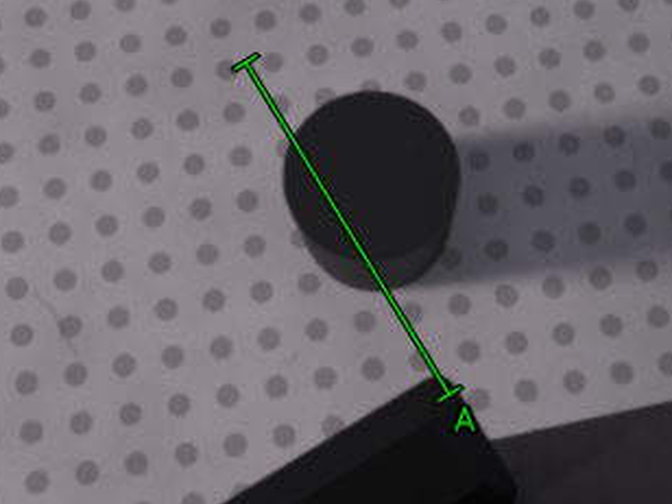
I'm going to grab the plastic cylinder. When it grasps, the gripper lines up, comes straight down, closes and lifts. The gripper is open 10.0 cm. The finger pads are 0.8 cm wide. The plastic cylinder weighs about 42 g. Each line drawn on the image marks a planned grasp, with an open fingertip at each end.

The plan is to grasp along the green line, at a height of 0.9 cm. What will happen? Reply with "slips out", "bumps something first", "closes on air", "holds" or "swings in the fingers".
holds
